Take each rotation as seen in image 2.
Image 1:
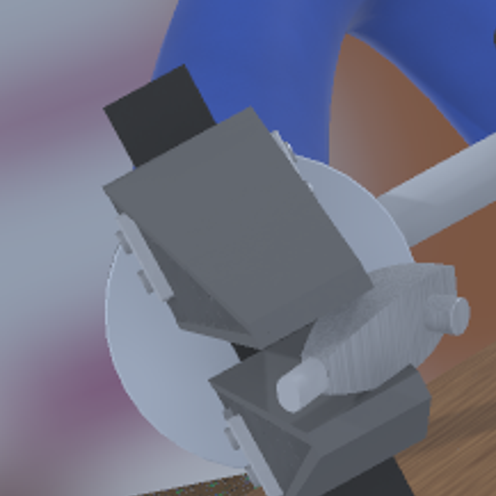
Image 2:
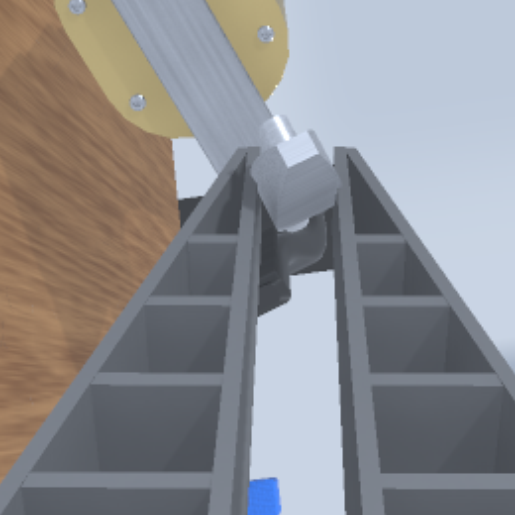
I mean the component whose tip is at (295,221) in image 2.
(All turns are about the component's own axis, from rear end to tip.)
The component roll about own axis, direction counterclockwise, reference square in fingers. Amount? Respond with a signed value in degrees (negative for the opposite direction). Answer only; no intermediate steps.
27
